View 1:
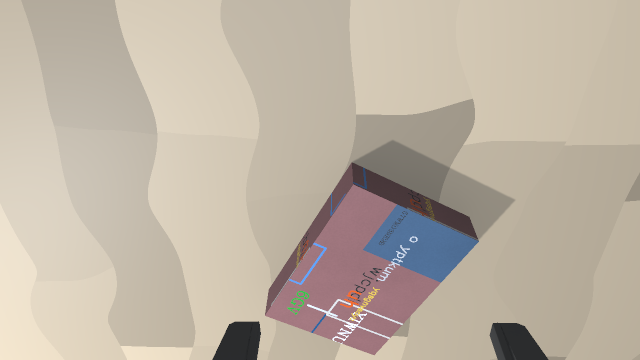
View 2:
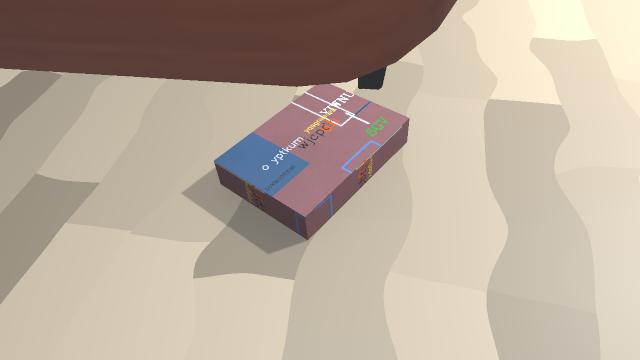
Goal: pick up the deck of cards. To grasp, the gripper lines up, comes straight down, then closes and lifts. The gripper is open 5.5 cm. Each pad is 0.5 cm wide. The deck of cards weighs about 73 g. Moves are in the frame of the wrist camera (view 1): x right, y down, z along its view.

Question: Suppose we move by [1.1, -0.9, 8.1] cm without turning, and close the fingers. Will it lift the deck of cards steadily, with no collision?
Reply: No.

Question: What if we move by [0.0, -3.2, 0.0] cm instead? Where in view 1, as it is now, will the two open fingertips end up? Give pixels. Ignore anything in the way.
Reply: [260, 192] and [490, 192]

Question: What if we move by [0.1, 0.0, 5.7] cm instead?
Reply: [282, 278] and [437, 278]

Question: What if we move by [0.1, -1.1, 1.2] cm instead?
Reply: [269, 270] and [479, 270]

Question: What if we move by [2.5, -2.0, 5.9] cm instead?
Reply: [348, 223] and [501, 223]

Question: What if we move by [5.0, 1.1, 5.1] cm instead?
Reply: [422, 314] and [583, 315]
